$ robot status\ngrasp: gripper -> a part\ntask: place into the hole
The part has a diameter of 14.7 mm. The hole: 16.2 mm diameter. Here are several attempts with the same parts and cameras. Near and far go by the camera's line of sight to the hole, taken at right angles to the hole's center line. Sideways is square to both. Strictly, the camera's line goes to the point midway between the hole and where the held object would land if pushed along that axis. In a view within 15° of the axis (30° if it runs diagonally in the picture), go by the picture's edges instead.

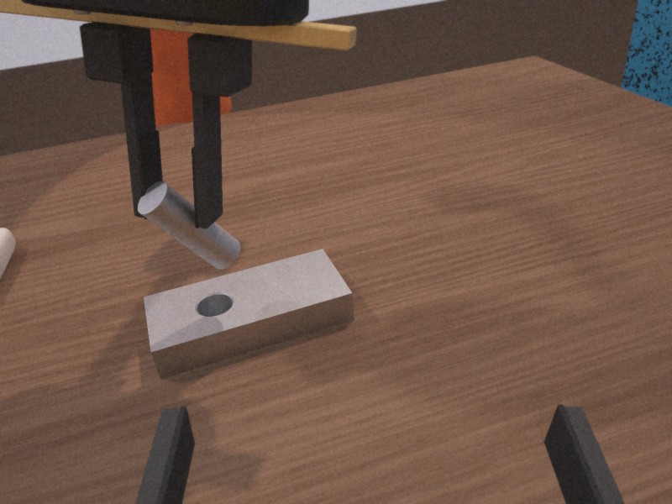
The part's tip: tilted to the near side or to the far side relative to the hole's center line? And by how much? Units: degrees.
Far side, 11°

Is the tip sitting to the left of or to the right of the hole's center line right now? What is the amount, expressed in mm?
Right, 10.1 mm

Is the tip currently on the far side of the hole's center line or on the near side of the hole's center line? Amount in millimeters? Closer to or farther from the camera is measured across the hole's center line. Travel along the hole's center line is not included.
Near side, 5.8 mm

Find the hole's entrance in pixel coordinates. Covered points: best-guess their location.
(214, 303)

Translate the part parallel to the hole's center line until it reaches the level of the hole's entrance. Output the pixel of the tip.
(238, 305)

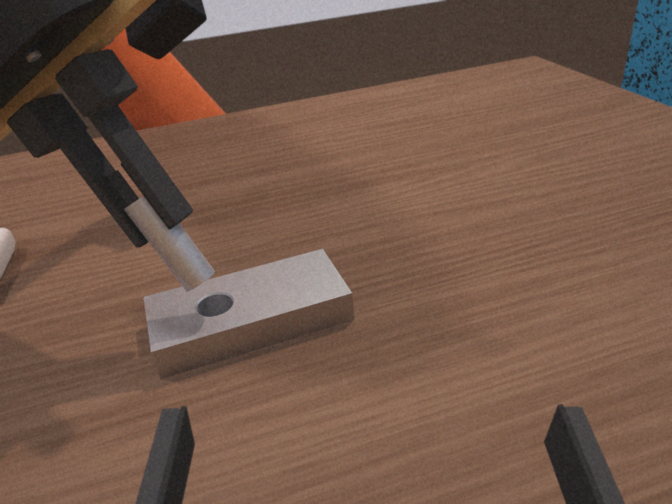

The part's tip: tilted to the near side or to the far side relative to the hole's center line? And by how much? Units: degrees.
Near side, 24°

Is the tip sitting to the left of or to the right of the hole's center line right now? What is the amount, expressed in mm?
Left, 3.3 mm

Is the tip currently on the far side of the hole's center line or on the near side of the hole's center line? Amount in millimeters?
Near side, 5.4 mm

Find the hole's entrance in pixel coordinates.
(214, 303)

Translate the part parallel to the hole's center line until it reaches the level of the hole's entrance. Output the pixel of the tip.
(209, 312)

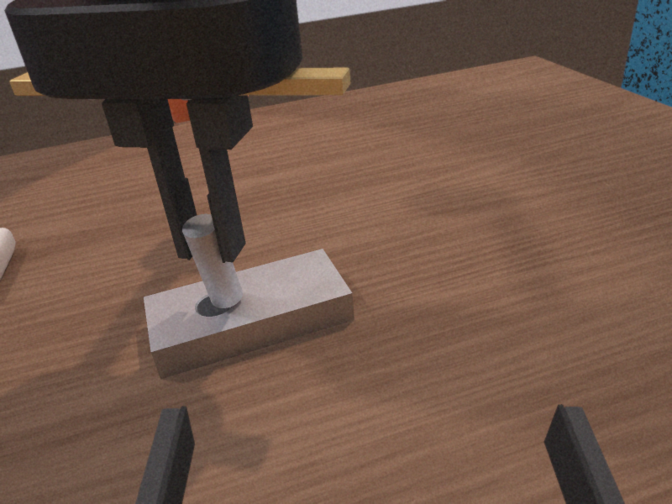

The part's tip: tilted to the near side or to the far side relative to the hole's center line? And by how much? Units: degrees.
Far side, 9°

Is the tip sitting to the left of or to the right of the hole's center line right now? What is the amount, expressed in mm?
Right, 6.2 mm

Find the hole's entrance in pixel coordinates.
(214, 303)

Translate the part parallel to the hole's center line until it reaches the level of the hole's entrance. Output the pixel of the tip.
(227, 300)

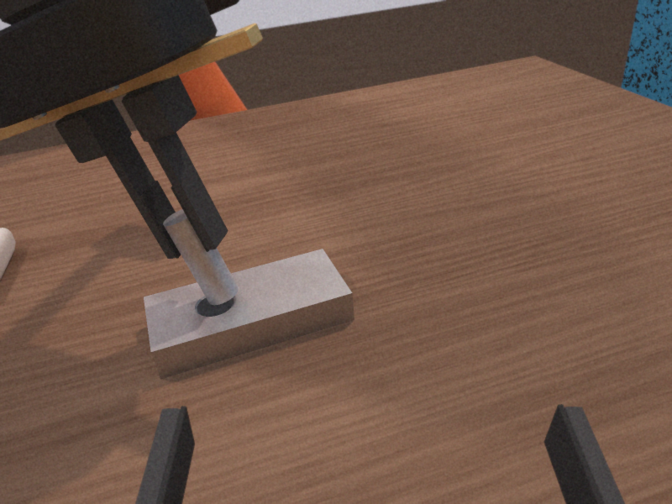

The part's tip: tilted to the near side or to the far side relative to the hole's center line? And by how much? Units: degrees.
Near side, 9°

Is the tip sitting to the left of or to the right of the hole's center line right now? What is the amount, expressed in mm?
Right, 5.0 mm

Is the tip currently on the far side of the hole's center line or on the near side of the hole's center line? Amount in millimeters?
Far side, 1.3 mm

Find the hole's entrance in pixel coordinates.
(214, 303)

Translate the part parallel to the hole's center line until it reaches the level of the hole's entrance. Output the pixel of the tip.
(224, 299)

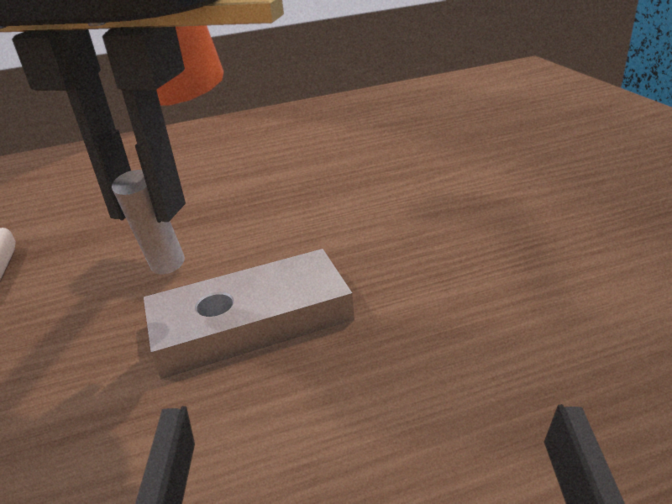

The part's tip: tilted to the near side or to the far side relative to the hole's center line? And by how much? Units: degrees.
Far side, 10°

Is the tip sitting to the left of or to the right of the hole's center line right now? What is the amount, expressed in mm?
Left, 14.5 mm

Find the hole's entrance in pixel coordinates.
(214, 303)

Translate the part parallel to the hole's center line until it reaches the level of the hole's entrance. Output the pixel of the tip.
(182, 312)

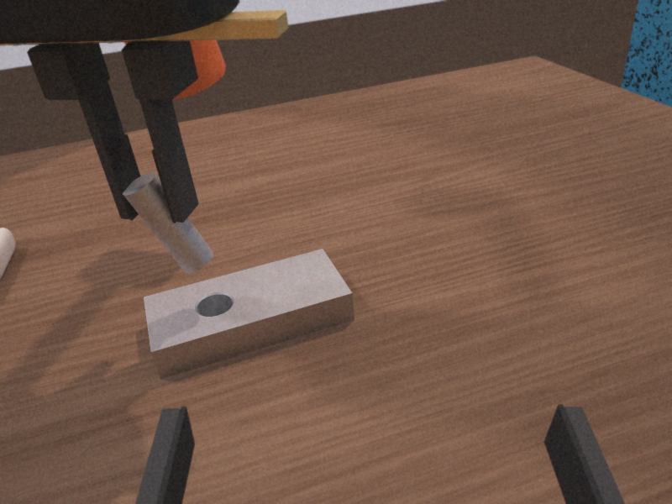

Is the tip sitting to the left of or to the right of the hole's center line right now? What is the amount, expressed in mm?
Left, 2.0 mm

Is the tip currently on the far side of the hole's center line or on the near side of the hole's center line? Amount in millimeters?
Far side, 1.3 mm

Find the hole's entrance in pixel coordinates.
(214, 303)

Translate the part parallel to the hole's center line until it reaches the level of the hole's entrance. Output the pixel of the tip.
(209, 303)

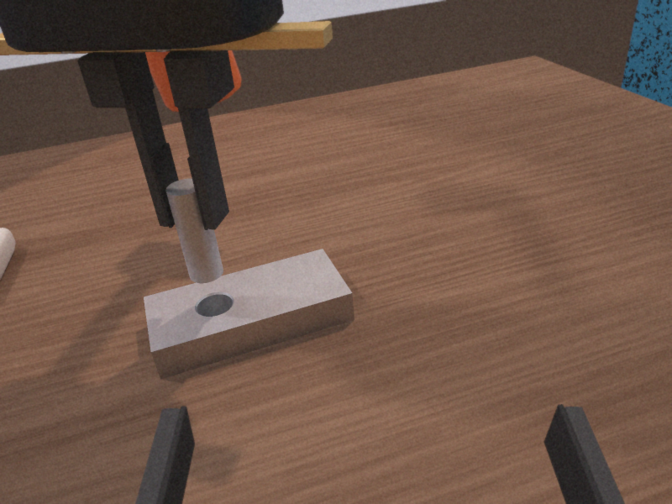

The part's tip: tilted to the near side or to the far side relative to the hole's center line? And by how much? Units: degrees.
0°

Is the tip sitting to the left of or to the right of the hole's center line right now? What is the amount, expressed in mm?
0.0 mm

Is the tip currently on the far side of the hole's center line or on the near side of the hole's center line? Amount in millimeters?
0.0 mm

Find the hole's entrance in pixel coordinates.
(214, 303)

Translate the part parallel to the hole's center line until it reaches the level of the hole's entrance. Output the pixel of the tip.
(214, 303)

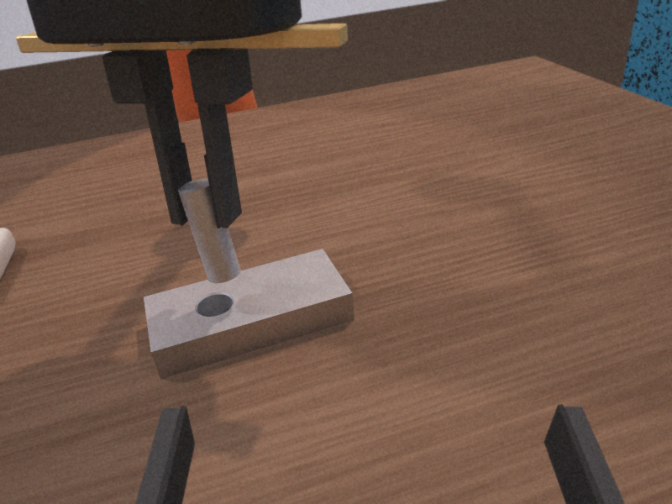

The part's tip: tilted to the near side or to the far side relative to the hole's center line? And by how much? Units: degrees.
Near side, 8°

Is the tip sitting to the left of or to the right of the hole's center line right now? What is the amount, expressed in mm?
Right, 7.3 mm

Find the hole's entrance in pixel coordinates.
(214, 303)

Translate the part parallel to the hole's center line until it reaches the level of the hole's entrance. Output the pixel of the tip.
(230, 301)
